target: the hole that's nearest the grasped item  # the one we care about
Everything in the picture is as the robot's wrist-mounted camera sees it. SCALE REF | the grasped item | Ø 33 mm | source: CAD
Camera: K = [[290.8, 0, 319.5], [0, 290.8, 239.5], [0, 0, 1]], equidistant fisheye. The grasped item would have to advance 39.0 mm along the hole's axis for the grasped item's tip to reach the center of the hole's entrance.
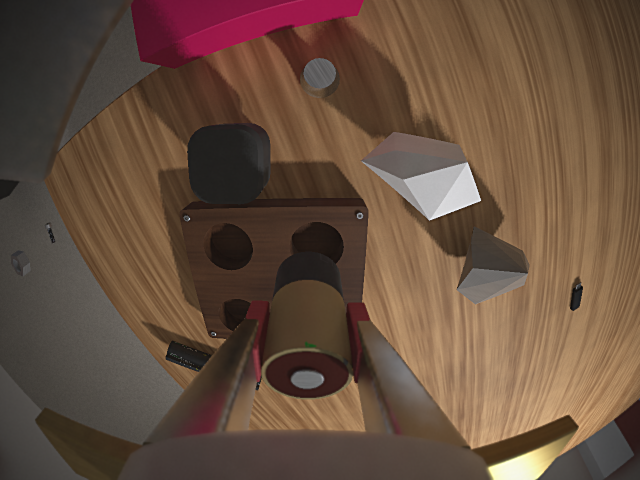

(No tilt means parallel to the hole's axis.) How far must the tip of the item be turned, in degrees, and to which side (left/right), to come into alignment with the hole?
1.5 degrees, right
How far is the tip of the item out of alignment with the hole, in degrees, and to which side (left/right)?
1.5 degrees, left
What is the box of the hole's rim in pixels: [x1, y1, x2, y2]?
[289, 222, 343, 270]
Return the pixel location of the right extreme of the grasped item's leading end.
[340, 279]
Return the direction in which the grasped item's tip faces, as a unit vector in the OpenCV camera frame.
[-0.02, -0.47, 0.88]
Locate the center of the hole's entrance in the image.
[316, 247]
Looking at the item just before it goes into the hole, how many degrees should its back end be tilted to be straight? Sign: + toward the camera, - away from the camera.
+3.5°
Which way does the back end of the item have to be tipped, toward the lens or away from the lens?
Toward the lens
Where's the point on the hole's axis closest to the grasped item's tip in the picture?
[315, 280]
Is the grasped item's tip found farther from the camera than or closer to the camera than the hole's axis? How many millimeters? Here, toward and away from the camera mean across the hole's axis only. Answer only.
0.8 mm closer
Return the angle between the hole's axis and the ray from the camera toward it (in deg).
25.9
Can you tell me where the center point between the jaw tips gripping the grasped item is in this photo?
[307, 317]
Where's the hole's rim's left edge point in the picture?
[289, 246]
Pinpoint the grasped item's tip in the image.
[308, 278]
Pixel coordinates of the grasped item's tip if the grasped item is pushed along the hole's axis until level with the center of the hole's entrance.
[310, 245]
